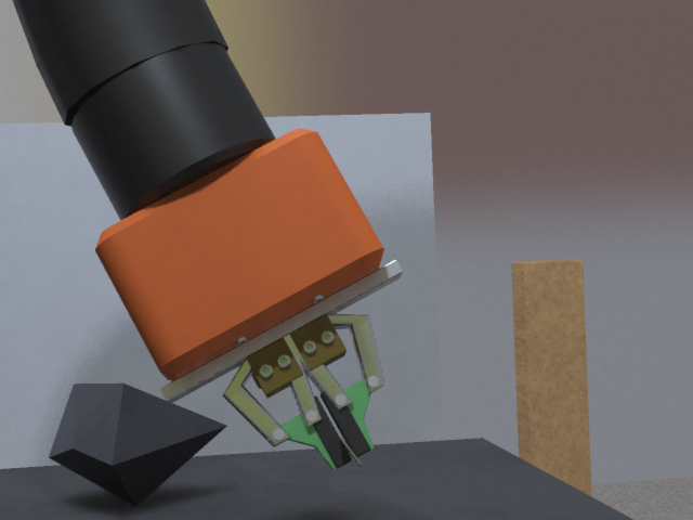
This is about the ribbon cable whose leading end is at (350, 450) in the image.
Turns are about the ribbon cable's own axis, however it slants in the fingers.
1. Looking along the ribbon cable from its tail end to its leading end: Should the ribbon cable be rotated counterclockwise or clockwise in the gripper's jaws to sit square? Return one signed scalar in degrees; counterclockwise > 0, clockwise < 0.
8
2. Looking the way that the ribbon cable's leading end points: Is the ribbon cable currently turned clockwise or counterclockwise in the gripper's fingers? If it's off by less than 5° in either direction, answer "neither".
clockwise
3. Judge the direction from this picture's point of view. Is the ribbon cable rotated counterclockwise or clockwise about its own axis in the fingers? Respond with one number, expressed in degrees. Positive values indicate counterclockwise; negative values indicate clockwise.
8
